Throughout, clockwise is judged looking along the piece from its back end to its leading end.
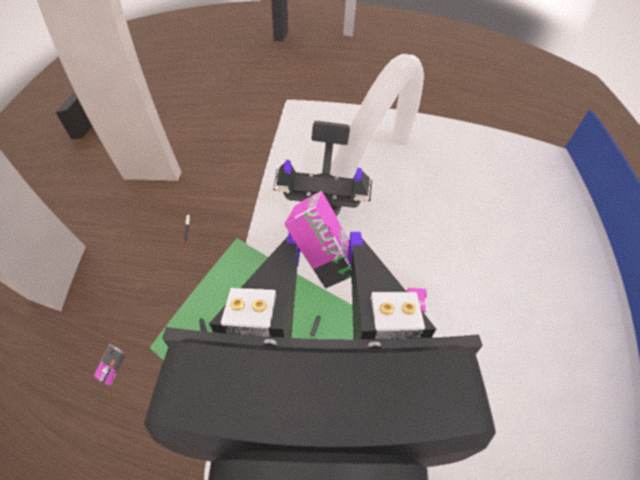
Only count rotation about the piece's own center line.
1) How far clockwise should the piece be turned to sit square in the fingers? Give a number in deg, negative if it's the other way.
30
